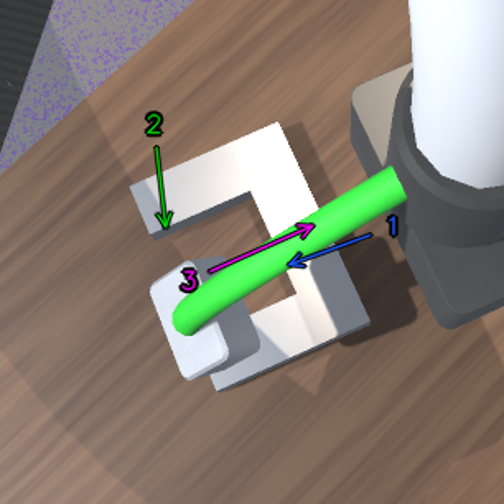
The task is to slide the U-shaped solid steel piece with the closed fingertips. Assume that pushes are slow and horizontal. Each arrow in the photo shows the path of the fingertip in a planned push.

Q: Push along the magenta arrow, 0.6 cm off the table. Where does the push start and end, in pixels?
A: From (209, 271) to (312, 226)

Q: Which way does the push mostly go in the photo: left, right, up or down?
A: right

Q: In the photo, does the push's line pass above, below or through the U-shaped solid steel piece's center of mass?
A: Through it

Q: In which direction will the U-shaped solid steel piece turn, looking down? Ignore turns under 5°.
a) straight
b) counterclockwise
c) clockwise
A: a
